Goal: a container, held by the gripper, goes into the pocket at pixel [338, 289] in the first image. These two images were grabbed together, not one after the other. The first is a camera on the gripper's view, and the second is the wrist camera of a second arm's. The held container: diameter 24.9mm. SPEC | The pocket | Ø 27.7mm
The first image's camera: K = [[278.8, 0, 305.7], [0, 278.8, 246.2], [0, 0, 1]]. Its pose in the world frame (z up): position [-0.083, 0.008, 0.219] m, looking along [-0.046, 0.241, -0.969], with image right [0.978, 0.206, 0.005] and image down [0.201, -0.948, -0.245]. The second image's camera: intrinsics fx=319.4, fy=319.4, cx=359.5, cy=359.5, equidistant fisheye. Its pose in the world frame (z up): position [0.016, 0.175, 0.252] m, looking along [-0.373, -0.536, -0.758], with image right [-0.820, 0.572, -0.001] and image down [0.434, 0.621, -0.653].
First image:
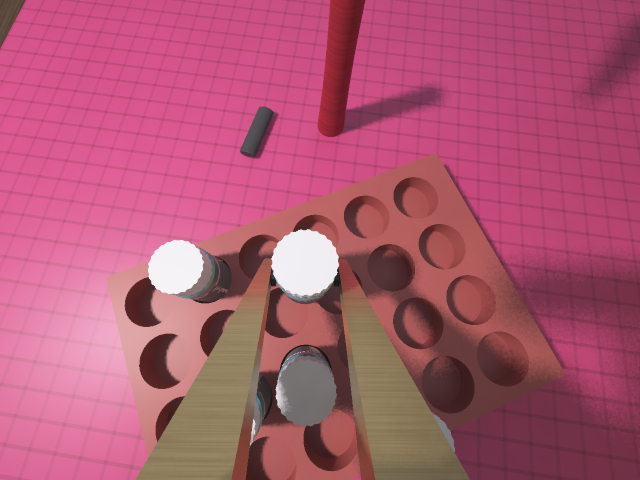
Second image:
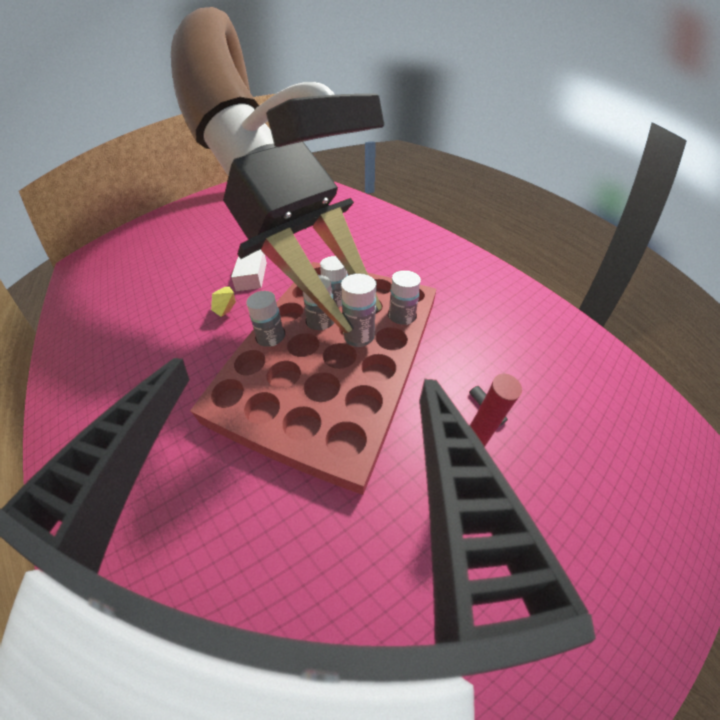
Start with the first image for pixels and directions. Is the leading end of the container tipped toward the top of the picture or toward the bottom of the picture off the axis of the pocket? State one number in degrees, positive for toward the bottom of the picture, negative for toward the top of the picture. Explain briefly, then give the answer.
Leading end at (305, 280)
50 mm back along its center line: (305, 263)
If it were straight, that would be at (305, 263)
The difference has a component of 0.0 px toward the bottom of the picture
At about 2.72 px/mm, that's 0.0 / 2.72 = 0.0 mm
Its tail end leans asin(0.0 / 50) = 0° that way
Answer: 0
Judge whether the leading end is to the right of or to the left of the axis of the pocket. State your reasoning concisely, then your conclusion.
Leading end at (305, 280), pocket at (338, 289)
Gap along the axis ≈ 9.3 mm
Pushed straight in, it lands at (304, 282)
Its miss has a component of 33.2 px to the left
Scale that way ≈ 1.77 px/mm
Offset = 33.2 / 1.77 = 18.8 mm
Answer: left
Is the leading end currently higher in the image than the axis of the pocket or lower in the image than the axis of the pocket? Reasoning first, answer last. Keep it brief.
Leading end at (305, 280), pocket at (338, 289)
Gap along the axis ≈ 9.3 mm
Pushed straight in, it lands at (304, 282)
Its miss has a component of 6.3 px toward the top of the picture
Scale that way ≈ 1.77 px/mm
Offset = 6.3 / 1.77 = 3.6 mm
Answer: higher
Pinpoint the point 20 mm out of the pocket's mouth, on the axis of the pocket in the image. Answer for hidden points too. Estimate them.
(343, 285)
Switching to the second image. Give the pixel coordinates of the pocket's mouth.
(339, 355)
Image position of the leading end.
(358, 337)
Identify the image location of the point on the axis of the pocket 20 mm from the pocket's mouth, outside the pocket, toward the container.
(338, 337)
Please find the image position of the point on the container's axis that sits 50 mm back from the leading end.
(358, 286)
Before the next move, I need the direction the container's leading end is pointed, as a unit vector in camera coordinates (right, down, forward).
[0.00, 0.65, 0.76]
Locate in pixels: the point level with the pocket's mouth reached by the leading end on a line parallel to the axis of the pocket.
(358, 345)
